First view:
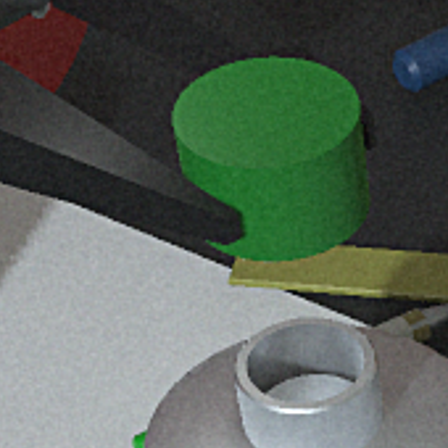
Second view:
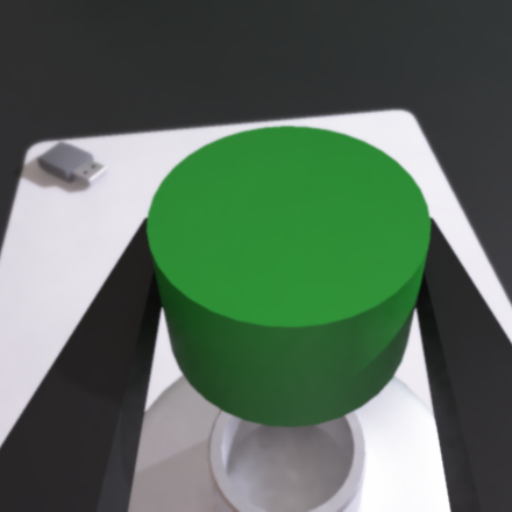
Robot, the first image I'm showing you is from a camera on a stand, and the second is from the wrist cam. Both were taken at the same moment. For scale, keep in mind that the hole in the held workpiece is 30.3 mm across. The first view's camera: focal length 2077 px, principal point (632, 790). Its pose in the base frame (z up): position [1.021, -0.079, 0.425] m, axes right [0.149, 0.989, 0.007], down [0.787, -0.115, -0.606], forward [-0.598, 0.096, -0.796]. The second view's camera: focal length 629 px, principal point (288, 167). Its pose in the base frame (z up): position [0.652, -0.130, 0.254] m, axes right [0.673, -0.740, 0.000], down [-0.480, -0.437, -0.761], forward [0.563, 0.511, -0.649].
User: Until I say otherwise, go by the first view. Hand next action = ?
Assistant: It's lined up and straight, so guide it straight on.
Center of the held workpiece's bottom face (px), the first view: (280, 205)
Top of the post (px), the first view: (305, 362)
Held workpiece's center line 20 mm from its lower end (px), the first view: (266, 113)
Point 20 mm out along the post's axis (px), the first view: (293, 283)
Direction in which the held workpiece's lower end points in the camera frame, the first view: [-0.01, 0.61, 0.80]
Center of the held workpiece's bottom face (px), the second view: (288, 313)
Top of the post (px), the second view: (288, 443)
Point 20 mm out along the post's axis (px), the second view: (288, 384)
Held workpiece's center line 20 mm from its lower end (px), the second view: (288, 211)
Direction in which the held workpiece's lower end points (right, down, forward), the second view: [0.00, 0.76, 0.65]
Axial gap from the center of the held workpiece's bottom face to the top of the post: 38 mm
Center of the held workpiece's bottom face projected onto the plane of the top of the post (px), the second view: (288, 443)
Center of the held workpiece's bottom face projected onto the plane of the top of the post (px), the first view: (305, 363)
